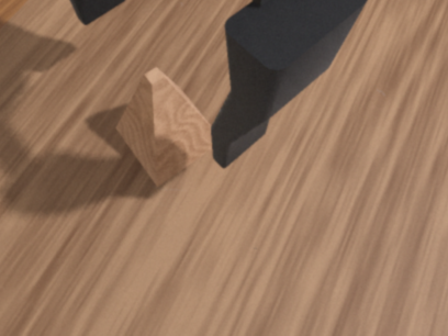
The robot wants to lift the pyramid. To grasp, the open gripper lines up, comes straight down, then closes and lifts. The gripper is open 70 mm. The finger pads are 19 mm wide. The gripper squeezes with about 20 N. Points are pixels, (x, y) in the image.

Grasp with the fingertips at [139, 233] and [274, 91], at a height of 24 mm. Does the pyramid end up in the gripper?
No.
